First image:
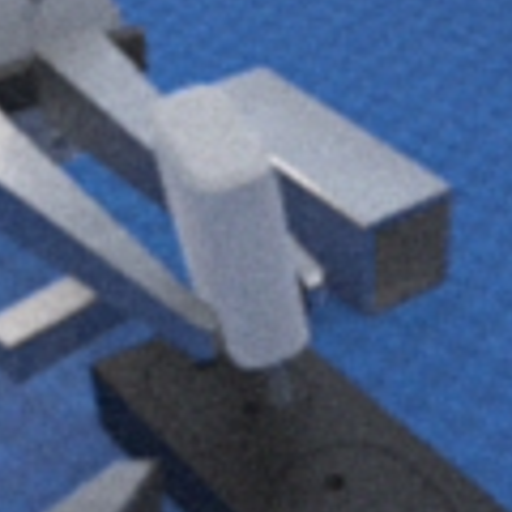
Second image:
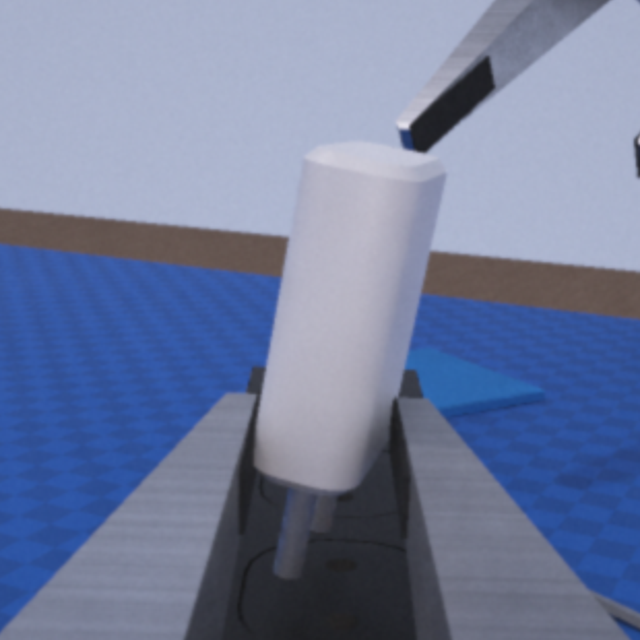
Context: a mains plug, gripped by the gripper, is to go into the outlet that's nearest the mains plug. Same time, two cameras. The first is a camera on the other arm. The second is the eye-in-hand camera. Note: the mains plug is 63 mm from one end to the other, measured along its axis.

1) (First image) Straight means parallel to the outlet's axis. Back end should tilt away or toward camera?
away
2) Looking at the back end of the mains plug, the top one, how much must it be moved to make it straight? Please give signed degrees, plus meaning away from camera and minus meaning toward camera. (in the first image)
+5°
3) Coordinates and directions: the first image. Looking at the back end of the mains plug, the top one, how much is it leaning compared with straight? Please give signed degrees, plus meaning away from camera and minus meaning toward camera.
-5°
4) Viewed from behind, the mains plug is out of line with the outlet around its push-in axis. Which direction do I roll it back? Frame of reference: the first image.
Counterclockwise
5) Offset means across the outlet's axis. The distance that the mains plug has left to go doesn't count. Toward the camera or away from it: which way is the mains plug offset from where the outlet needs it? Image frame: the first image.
Toward
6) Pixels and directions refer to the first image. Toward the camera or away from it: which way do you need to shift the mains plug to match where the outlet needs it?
Away
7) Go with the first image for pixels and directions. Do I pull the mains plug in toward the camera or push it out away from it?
Push it out away from the camera, 1.4 mm.
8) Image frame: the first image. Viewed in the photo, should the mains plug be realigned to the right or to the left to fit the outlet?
Left
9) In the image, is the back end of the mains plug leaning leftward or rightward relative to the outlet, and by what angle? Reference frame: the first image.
Leftward, 8°
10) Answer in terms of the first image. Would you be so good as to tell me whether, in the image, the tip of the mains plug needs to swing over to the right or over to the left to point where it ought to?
It needs to swing 8° over to the left.
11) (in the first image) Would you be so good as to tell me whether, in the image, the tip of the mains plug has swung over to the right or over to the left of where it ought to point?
It has swung 8° over to the right.
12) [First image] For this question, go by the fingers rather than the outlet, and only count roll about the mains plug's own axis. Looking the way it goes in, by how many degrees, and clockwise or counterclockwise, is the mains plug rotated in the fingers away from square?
It's rotated 14° clockwise away from square.
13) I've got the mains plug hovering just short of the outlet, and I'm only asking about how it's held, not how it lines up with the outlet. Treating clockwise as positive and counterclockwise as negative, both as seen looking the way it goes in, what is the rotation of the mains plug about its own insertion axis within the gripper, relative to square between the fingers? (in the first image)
14°
